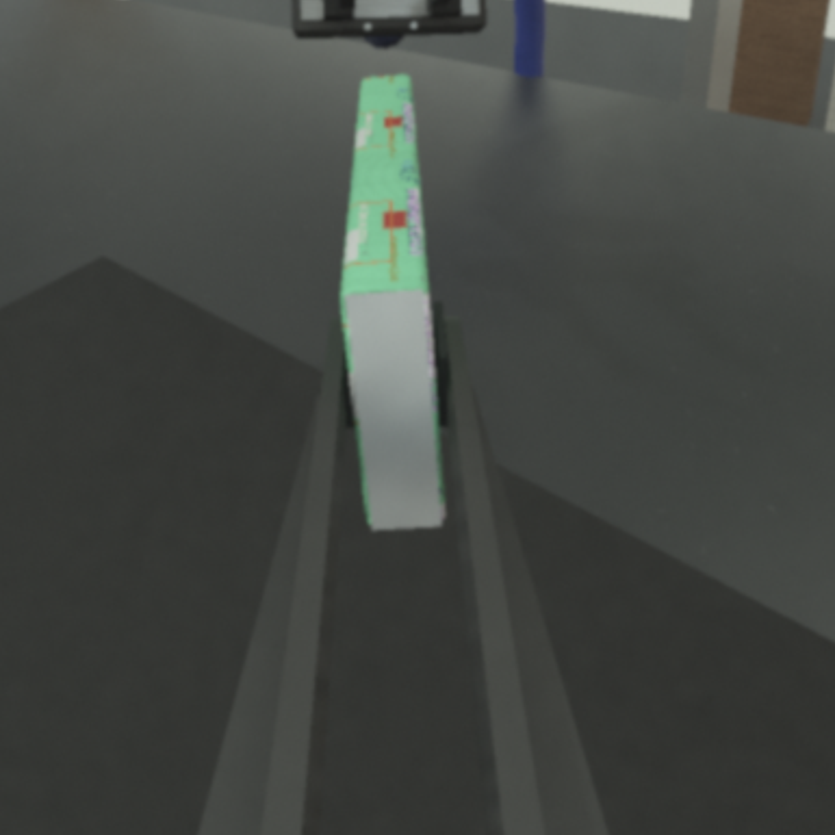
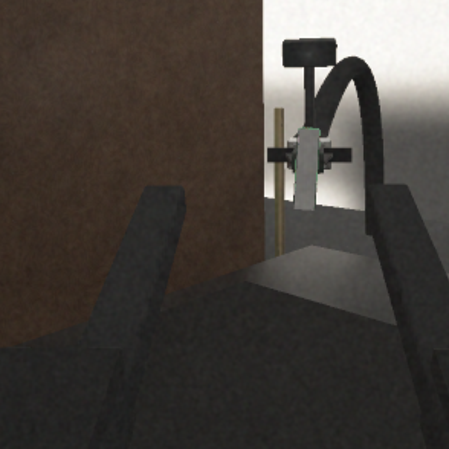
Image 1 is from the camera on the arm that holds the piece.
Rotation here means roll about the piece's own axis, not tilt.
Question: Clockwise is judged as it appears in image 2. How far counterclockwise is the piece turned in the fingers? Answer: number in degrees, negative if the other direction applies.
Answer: -4
